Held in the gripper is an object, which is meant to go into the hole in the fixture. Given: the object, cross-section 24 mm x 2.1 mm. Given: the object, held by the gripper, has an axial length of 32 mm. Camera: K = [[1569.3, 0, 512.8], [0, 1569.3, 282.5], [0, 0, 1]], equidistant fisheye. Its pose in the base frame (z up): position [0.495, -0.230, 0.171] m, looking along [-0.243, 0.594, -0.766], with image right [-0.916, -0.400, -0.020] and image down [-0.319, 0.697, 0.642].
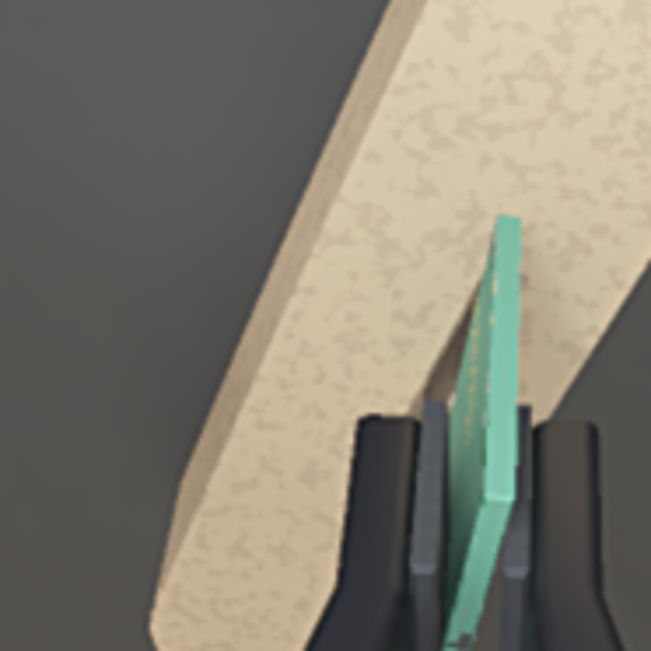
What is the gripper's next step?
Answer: Twist the object 12.8 deg clockwise, as seen from its back end. Shift the object 2.5 mm left and 6.6 mm farther from the camera. Then guide it straight in.
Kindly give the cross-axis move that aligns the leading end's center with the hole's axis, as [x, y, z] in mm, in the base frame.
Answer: [0.1, 7.1, 0.0]
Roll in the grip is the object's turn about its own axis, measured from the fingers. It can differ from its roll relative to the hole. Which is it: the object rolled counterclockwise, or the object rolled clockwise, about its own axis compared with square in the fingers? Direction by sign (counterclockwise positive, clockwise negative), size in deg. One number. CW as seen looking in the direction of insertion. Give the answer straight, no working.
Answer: -9.4
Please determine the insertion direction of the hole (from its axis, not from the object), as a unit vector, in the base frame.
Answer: [0.00, 0.00, -1.00]
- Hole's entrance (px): (452, 370)
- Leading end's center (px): (484, 318)
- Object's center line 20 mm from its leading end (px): (475, 485)
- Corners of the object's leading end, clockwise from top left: (497, 211), (521, 215), (472, 414), (450, 411)
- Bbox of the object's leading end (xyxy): [450, 211, 521, 414]
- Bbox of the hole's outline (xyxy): [391, 270, 521, 459]
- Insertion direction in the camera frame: [0.02, -0.64, 0.77]
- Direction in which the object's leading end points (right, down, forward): [0.02, -0.64, 0.77]
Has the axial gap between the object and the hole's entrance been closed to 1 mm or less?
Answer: Yes
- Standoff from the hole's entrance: 0.1 mm
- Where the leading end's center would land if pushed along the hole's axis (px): (484, 317)
